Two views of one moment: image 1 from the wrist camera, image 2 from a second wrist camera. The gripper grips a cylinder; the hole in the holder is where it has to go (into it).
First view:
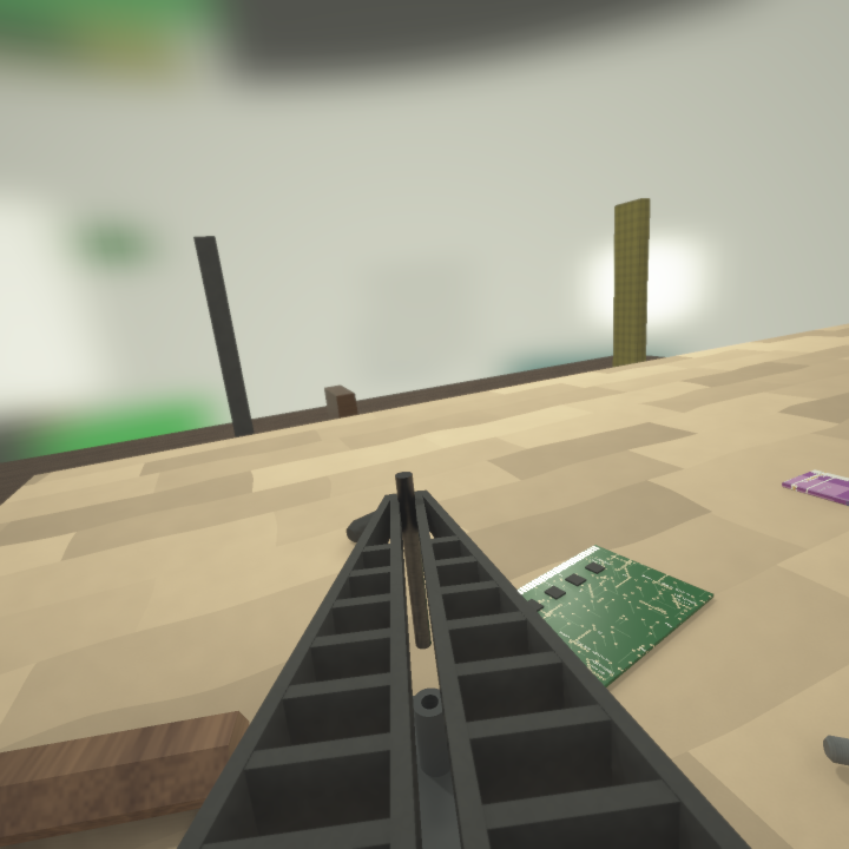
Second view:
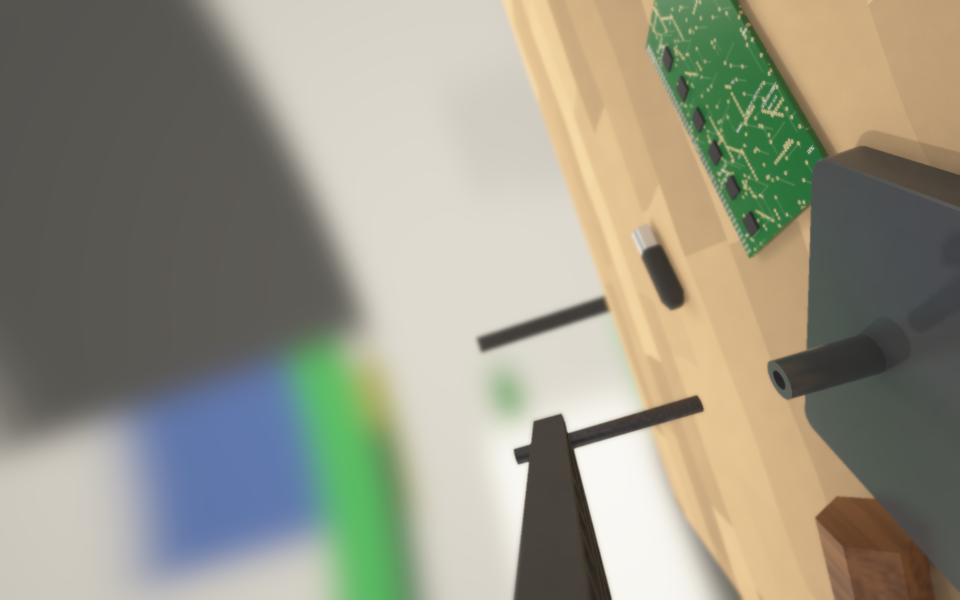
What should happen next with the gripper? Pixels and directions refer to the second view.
It's lined up and straight, so push it straight in.
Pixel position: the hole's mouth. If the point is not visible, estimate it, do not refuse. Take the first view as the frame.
(429, 701)
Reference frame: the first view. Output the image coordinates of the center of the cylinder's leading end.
(423, 643)
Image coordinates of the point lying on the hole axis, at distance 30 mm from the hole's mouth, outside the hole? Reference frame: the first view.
(418, 605)
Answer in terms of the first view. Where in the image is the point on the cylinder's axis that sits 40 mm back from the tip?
(406, 500)
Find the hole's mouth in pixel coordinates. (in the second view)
(779, 380)
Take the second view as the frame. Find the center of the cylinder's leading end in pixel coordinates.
(699, 403)
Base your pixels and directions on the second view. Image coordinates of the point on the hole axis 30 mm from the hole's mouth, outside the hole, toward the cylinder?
(653, 416)
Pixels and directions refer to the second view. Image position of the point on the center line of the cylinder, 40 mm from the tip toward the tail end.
(540, 449)
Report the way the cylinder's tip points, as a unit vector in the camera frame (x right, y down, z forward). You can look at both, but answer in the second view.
[0.94, -0.32, -0.12]
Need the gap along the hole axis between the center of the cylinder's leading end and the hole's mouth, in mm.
18.7 mm
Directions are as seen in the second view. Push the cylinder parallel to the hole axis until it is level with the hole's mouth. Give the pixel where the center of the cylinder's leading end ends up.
(779, 380)
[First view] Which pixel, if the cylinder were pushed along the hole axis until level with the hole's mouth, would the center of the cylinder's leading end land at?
(430, 702)
